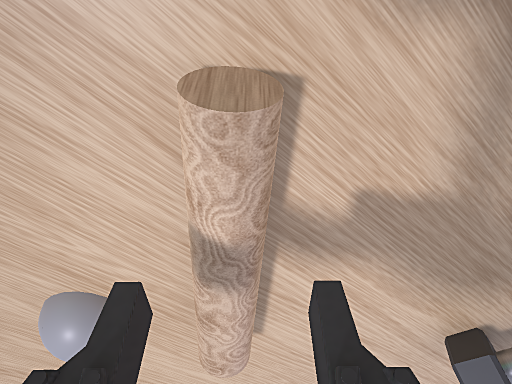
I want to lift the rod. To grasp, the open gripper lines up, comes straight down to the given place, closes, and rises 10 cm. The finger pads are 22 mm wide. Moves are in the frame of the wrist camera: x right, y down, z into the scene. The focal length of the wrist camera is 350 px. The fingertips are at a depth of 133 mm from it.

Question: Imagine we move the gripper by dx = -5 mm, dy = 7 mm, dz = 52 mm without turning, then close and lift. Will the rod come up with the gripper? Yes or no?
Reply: No

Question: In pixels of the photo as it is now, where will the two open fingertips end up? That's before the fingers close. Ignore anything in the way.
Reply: (168, 282) and (285, 281)
